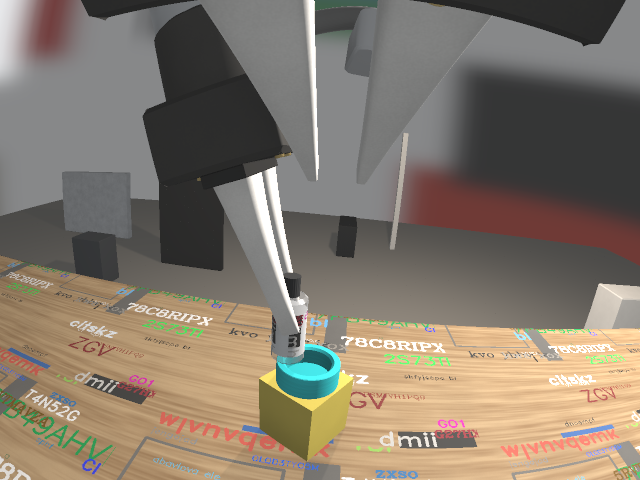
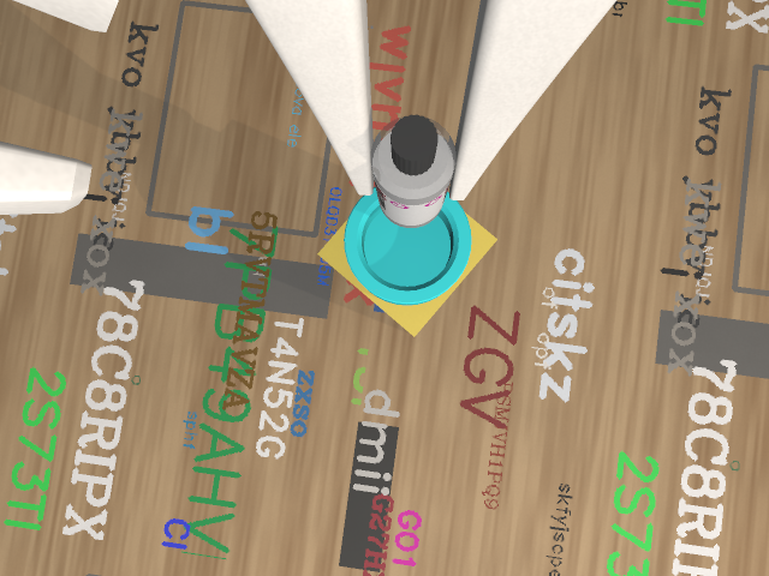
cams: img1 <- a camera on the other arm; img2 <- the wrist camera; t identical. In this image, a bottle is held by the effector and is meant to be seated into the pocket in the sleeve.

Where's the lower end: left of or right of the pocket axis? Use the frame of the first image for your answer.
left
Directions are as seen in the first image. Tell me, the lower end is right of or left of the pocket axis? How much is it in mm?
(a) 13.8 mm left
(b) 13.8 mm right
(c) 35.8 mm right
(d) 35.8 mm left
a
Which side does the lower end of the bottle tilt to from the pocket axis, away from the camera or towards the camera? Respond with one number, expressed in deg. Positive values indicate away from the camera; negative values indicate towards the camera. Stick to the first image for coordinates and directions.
0
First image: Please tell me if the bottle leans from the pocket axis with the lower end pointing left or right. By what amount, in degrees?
0 degrees
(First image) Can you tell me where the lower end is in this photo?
(287, 356)
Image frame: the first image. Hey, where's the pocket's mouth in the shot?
(308, 360)
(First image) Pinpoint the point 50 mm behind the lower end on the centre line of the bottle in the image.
(291, 286)
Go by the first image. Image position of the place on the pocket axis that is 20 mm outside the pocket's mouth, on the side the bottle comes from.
(310, 334)
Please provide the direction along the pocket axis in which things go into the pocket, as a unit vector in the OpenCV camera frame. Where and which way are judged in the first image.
[-0.08, 0.96, 0.26]
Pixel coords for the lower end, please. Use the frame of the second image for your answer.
(411, 197)
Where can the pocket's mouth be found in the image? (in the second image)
(407, 239)
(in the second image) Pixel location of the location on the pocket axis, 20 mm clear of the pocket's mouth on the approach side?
(408, 229)
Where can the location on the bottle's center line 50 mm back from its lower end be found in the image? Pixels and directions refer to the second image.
(413, 147)
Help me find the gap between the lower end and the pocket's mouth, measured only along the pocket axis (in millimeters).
1.3 mm
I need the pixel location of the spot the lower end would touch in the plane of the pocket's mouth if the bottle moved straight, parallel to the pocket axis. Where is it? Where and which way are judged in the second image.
(411, 198)
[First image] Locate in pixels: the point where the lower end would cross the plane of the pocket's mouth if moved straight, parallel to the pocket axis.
(287, 358)
